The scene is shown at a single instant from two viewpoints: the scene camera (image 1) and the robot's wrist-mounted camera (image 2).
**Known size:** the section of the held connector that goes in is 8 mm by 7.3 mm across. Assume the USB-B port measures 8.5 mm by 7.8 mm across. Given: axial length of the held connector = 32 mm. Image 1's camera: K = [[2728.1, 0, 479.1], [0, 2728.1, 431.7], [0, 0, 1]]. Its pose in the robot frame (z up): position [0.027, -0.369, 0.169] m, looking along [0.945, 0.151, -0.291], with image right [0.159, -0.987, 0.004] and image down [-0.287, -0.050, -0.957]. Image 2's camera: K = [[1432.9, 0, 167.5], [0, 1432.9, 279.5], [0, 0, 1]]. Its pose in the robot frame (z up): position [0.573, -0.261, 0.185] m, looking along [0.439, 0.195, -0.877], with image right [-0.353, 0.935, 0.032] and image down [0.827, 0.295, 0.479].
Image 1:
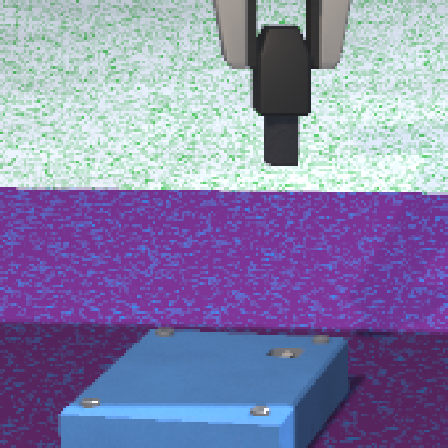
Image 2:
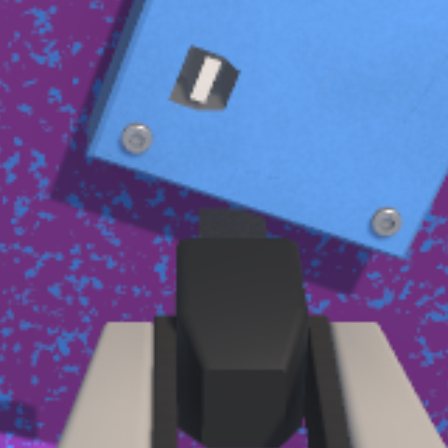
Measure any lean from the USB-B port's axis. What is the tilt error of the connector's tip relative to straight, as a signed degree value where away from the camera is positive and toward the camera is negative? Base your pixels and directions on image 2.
-2°
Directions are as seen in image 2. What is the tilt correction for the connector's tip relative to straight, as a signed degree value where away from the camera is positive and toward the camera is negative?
+2°
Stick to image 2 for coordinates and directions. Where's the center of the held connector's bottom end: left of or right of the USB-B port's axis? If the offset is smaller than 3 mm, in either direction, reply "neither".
neither
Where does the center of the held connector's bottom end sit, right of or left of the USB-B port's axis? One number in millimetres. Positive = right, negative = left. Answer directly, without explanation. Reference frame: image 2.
0.1
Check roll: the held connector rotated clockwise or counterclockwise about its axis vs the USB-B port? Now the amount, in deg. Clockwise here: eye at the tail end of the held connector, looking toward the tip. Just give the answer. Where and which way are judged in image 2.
counterclockwise, 21°
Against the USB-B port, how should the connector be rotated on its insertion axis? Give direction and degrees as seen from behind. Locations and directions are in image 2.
Clockwise 21°
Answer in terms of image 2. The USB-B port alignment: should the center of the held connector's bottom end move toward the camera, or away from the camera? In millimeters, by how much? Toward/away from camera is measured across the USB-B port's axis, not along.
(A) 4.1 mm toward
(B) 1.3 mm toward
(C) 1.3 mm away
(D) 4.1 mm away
B
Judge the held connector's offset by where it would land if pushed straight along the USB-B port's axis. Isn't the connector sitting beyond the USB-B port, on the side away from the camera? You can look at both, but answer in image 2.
Yes
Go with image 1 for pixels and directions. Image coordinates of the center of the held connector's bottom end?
(280, 163)
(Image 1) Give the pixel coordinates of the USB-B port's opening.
(285, 352)
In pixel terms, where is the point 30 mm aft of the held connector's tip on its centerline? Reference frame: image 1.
(281, 33)
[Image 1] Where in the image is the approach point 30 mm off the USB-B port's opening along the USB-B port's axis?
(283, 228)
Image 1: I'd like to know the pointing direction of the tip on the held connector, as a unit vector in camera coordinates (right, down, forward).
[-0.03, 0.97, 0.24]
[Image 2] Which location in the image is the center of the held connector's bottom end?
(231, 239)
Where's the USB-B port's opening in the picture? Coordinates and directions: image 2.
(205, 82)
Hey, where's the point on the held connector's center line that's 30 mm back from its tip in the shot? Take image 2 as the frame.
(243, 399)
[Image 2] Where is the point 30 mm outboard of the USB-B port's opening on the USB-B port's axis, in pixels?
(219, 172)
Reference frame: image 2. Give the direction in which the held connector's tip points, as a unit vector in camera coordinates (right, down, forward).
[0.00, -0.52, 0.85]
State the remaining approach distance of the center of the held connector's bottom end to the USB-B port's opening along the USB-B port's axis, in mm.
45.2 mm
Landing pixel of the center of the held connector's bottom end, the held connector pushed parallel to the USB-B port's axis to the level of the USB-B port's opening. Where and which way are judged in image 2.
(208, 90)
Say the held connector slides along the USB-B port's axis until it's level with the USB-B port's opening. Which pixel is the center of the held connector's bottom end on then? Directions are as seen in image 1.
(283, 351)
